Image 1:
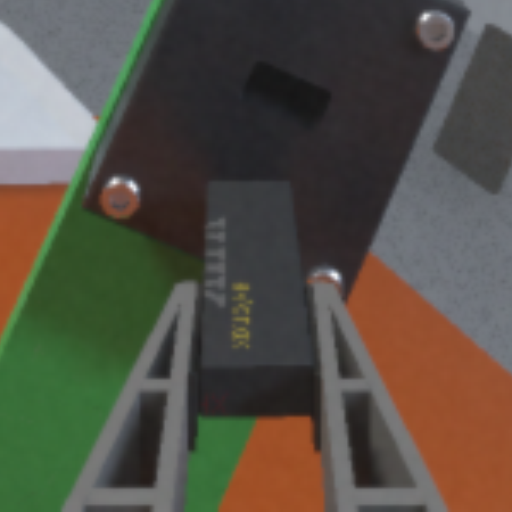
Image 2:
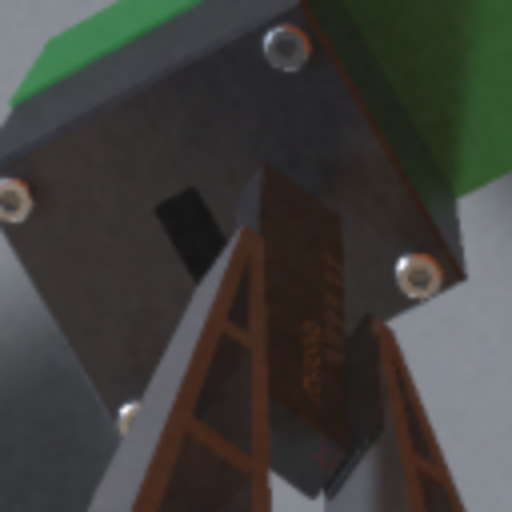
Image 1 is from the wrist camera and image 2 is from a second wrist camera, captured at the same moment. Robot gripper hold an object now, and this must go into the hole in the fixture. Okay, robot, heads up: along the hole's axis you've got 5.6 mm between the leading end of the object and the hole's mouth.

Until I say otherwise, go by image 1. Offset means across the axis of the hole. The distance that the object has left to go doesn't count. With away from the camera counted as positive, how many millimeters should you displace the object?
-14.6 mm
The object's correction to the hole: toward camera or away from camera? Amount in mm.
Toward camera, 14.6 mm.
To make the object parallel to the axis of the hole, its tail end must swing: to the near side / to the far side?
Near side
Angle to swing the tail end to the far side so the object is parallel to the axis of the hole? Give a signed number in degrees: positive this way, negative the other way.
-3
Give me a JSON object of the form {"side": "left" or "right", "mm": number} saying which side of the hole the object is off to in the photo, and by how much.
{"side": "left", "mm": 9.0}
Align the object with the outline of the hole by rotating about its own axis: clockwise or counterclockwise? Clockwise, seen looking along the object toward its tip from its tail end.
Clockwise
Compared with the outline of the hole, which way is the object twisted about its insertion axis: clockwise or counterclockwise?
It's twisted counterclockwise.
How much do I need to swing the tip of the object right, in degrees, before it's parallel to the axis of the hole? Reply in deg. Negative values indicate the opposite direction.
-1
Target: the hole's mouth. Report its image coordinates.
(286, 95)
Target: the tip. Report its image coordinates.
(248, 200)
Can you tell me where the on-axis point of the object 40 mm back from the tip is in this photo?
(255, 357)
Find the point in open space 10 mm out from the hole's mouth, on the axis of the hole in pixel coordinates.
(290, 117)
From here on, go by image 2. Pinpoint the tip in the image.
(290, 207)
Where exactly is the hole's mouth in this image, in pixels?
(197, 238)
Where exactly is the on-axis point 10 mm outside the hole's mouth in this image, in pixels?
(187, 279)
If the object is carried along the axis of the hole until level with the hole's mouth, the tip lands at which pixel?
(293, 186)
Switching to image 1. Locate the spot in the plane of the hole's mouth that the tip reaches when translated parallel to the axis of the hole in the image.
(247, 185)
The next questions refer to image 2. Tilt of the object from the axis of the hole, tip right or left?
Left
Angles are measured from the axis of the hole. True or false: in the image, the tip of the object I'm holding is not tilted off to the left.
False
